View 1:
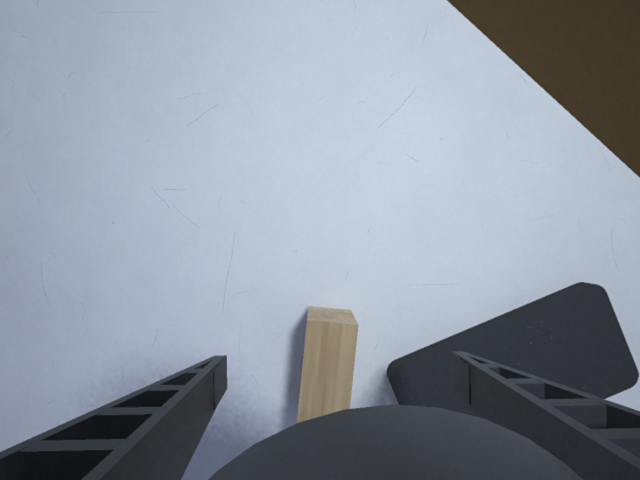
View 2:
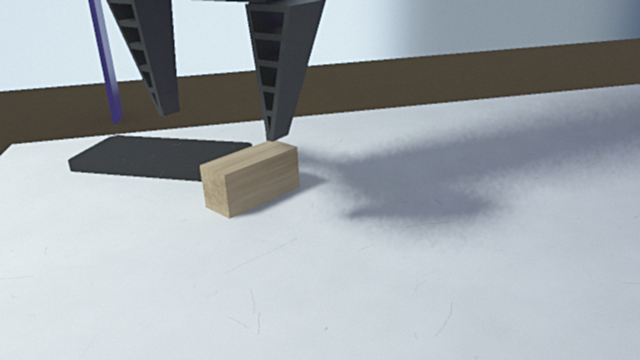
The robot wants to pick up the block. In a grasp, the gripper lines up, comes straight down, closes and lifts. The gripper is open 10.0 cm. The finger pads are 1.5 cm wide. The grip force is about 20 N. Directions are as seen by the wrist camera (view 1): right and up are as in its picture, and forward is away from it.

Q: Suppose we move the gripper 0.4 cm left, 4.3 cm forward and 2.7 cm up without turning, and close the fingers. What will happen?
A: The fingers miss it, and close on air.

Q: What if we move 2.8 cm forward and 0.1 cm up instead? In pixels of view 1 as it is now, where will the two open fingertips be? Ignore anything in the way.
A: (243, 348) and (428, 344)

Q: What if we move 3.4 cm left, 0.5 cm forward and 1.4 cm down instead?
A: (156, 397) and (372, 393)

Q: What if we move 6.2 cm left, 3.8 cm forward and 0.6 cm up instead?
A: (139, 332) and (314, 329)

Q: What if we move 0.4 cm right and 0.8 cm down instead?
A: (236, 389) and (459, 385)
